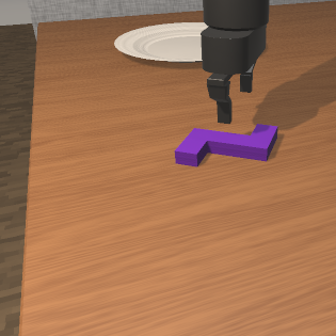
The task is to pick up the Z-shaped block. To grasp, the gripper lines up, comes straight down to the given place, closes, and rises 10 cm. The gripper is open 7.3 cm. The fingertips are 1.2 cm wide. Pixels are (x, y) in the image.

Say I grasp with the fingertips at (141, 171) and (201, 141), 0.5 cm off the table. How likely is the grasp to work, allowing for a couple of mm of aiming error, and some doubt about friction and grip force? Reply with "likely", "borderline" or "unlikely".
unlikely
